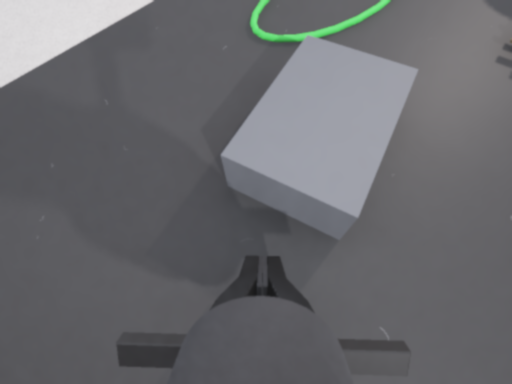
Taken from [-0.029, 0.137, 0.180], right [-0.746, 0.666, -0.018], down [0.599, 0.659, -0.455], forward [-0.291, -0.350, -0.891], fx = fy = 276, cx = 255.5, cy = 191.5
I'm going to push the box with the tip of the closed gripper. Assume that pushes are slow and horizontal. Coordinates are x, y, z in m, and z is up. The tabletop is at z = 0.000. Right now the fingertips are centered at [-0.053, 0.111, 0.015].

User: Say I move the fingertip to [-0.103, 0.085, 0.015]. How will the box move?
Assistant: It slides along with almost no turn.

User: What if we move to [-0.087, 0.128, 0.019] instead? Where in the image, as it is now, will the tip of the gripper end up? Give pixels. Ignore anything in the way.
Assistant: [323, 247]

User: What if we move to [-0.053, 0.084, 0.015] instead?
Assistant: [233, 232]

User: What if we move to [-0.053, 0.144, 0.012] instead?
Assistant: [301, 310]

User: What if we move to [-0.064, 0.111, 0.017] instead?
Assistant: [276, 252]

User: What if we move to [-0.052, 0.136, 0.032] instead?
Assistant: [294, 297]
